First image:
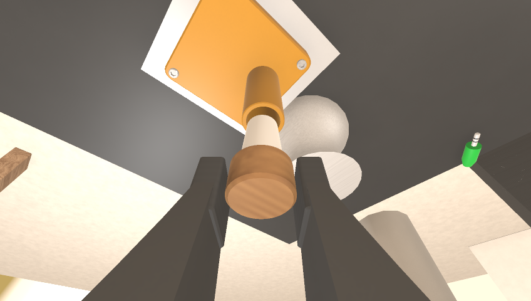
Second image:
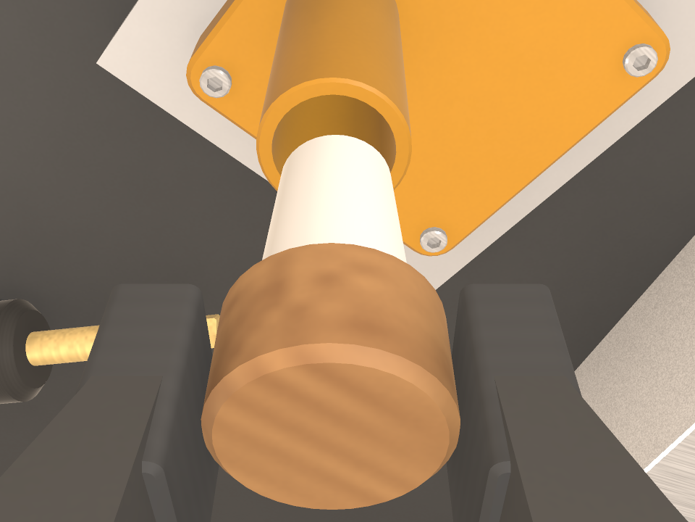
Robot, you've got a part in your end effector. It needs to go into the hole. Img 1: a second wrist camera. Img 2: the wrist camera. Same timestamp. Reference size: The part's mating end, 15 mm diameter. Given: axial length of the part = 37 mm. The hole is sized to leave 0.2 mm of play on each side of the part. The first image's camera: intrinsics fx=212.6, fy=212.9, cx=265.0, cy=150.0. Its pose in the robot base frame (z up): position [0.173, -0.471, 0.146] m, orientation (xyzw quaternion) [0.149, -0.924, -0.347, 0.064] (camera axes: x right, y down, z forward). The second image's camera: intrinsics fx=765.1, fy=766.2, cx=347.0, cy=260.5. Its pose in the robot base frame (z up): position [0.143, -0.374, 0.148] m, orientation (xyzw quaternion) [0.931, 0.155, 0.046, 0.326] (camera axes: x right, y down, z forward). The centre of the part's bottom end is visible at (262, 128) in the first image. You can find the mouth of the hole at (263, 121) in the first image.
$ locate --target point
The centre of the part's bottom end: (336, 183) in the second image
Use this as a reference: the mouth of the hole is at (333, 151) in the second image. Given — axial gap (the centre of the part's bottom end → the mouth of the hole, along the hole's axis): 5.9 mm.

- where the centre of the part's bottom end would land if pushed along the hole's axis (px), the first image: (262, 120)

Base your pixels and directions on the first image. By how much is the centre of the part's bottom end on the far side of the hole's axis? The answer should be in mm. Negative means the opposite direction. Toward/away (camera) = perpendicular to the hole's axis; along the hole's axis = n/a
-0.7

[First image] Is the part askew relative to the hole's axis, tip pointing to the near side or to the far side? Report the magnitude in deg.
1 deg to the far side

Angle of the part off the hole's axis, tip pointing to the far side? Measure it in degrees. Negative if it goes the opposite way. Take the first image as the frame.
+1
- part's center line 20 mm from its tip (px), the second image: (333, 298)

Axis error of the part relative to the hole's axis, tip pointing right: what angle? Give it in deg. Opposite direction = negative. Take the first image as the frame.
+1
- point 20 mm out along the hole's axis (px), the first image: (263, 151)
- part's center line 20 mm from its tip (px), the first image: (261, 160)
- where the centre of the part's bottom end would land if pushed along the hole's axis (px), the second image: (337, 156)

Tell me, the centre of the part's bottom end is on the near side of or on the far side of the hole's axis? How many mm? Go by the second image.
0.7 mm to the far side

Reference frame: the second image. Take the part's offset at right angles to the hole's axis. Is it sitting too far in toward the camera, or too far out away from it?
Too far out away from it
